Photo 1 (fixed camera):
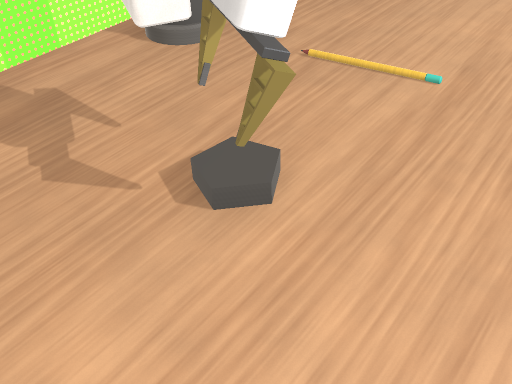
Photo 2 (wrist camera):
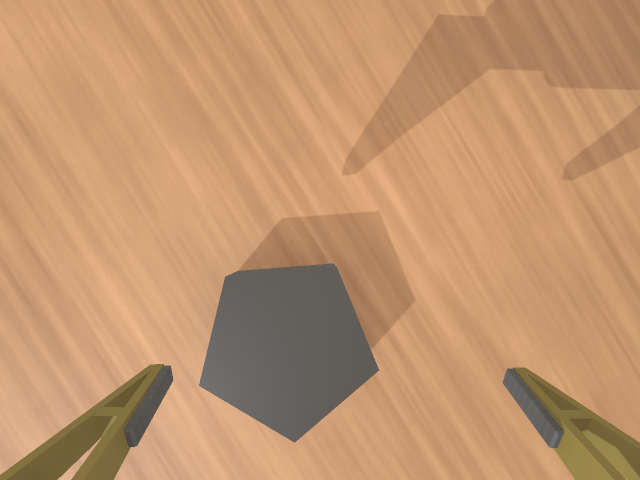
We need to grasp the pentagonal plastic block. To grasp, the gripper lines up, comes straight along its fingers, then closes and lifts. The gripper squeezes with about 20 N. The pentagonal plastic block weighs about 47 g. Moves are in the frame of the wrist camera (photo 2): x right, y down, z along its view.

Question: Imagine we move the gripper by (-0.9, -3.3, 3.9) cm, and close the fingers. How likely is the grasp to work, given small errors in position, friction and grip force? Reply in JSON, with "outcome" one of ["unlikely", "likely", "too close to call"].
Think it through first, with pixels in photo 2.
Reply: Open fingertips: (198, 240) and (420, 244)
Their height above the table: 1.3 cm
Way in: clear.
Between the pads: nothing. They close 0.4 cm to the side of it.
Answer: {"outcome": "unlikely"}

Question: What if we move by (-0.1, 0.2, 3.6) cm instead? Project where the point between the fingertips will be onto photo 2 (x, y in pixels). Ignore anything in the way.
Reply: (330, 337)

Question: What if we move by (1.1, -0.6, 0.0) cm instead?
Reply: (382, 348)

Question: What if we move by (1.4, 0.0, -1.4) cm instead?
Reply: (410, 403)

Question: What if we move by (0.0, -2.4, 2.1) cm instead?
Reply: (336, 270)

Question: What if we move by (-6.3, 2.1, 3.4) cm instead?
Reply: (160, 390)

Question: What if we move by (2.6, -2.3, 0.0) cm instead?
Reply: (443, 282)

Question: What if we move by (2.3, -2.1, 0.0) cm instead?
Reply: (432, 291)
